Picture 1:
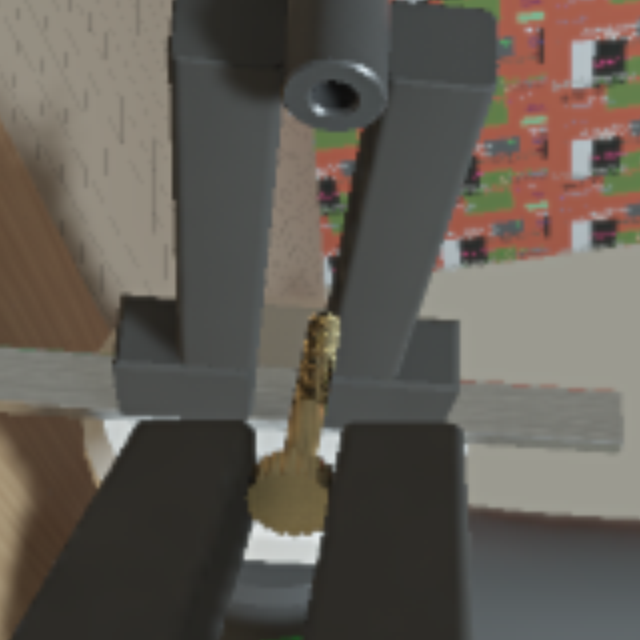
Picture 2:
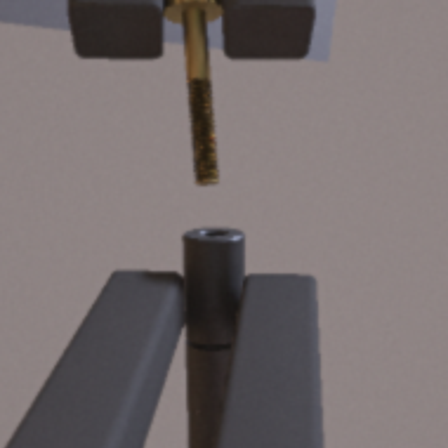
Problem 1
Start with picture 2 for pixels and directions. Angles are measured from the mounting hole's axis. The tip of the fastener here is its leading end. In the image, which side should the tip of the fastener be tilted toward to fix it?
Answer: Left
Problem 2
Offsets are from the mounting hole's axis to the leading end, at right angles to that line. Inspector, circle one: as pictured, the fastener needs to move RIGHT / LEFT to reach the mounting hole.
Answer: Right
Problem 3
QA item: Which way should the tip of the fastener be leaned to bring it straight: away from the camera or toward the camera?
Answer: The tip should be leaned 20° away from the camera.
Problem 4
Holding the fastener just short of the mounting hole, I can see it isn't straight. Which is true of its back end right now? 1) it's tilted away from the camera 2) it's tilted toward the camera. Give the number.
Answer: 1
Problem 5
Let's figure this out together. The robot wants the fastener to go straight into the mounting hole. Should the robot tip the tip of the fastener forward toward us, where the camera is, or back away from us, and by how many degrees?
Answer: Back away from us, 20 degrees.
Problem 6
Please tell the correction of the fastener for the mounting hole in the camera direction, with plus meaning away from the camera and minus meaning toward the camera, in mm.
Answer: +25.9 mm
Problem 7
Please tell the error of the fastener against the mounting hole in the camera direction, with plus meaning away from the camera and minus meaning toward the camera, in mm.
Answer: -25.9 mm
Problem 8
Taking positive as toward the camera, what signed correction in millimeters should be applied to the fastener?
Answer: -25.9 mm
